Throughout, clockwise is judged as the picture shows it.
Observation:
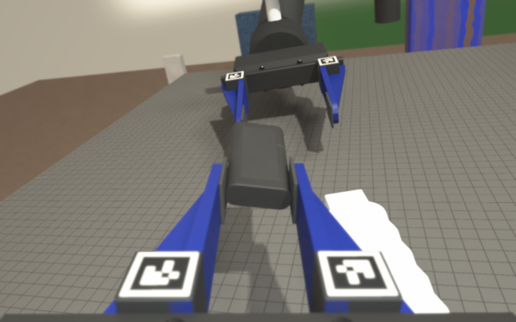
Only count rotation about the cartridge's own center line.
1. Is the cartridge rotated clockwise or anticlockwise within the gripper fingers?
Clockwise
